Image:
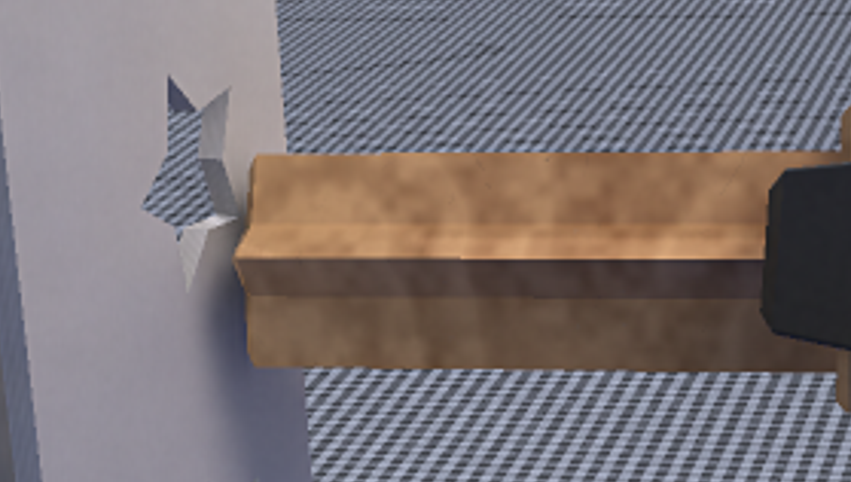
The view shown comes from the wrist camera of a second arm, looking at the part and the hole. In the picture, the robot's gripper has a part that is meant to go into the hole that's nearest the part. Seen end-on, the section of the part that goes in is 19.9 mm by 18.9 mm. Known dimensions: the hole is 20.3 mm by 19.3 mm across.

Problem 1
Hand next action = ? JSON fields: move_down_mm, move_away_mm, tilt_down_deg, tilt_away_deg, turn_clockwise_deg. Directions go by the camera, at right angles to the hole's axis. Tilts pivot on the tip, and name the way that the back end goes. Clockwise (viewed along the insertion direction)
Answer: {"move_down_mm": -7.6, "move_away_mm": -10.1, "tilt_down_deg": 3, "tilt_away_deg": -11, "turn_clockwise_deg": -19}
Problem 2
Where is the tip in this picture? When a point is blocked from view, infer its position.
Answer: (255, 261)
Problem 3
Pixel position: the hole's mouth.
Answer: (194, 176)
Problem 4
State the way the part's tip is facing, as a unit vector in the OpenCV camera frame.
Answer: [-0.98, -0.02, 0.20]
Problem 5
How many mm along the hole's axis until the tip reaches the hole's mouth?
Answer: 2 mm
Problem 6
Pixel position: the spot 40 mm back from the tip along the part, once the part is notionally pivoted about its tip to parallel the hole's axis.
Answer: (661, 286)
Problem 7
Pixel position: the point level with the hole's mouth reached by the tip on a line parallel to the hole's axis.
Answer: (238, 260)
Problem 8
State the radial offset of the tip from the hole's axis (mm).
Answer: 13 mm
